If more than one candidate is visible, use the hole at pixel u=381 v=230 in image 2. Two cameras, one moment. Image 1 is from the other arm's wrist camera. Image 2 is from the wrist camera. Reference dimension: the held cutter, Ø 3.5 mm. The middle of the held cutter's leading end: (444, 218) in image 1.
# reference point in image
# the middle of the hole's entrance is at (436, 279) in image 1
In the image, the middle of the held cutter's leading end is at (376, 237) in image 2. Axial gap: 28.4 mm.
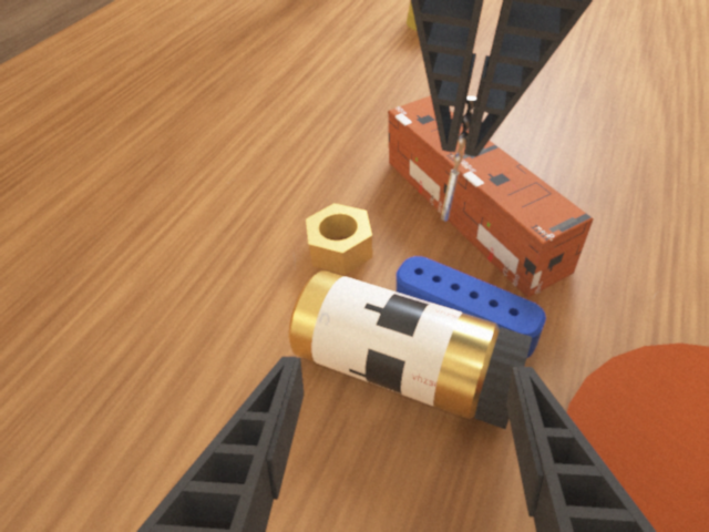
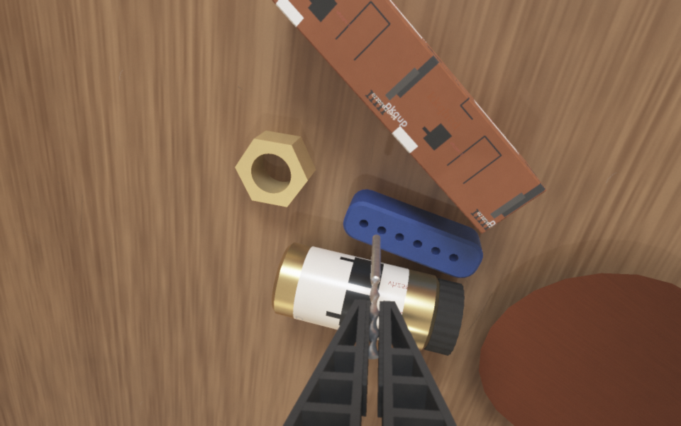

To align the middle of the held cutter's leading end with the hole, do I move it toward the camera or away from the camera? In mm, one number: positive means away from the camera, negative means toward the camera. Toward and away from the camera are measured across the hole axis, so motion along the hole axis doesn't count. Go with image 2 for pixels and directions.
10.6

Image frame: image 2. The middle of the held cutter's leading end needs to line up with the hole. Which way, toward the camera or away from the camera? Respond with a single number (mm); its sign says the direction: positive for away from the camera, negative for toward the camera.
10.6

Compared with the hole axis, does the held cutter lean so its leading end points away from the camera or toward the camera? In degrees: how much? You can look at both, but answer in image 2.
toward, 4°

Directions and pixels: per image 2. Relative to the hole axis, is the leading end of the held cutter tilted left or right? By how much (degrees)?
left, 6°

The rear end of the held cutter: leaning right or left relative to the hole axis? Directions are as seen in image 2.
right
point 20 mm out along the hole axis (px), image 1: (439, 249)
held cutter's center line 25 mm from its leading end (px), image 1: (453, 177)
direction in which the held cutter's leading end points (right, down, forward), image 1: [-0.02, 0.60, 0.80]
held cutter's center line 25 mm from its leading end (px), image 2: (375, 275)
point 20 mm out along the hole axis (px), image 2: (377, 250)
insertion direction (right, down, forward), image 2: [0.18, -0.40, 0.90]
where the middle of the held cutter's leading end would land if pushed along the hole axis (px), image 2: (383, 210)
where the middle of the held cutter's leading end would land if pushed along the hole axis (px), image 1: (440, 262)

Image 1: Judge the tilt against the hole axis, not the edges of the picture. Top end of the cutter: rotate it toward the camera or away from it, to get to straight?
Away

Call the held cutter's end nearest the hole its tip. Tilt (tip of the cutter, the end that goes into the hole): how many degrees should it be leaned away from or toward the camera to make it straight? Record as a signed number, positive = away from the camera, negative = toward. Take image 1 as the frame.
-6°
